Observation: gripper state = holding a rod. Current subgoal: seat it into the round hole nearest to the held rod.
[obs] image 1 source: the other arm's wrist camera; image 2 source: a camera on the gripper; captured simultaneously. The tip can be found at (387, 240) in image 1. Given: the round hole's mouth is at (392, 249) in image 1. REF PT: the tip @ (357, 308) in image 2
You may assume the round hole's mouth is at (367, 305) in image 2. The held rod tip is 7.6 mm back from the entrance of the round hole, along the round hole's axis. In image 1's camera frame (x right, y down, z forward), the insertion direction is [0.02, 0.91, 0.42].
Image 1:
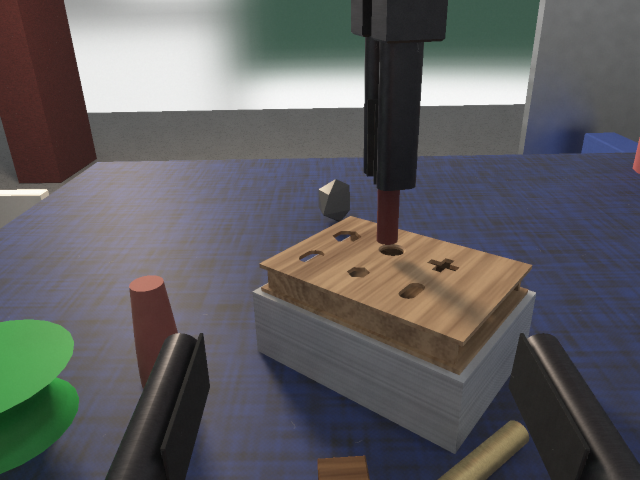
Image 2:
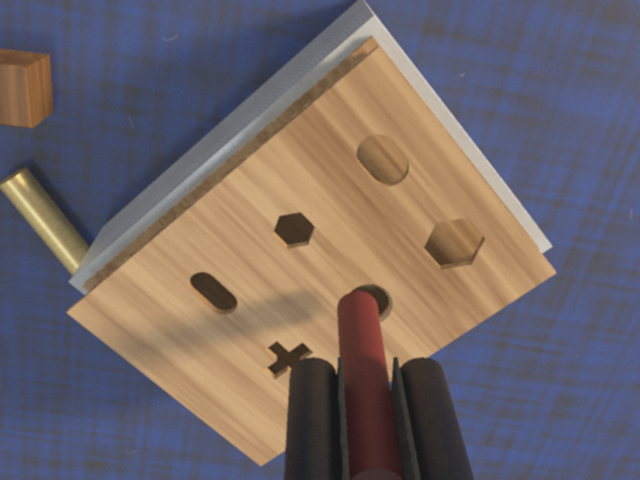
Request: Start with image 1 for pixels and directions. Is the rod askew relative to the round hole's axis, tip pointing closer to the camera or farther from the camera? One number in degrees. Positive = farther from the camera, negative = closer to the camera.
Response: 1.3

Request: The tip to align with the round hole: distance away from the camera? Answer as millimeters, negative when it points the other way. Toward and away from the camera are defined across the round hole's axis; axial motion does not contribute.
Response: 4.7
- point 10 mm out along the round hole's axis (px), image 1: (392, 232)
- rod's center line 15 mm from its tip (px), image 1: (388, 213)
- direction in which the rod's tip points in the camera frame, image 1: [0.03, 0.90, 0.44]
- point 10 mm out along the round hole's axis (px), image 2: (370, 326)
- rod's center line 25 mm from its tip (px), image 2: (363, 367)
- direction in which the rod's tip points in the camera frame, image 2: [0.00, -0.46, 0.89]
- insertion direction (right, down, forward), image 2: [-0.02, -0.46, 0.89]
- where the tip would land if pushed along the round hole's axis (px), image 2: (355, 293)
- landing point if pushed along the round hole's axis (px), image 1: (386, 253)

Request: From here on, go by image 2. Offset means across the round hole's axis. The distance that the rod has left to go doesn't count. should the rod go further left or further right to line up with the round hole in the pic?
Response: further right
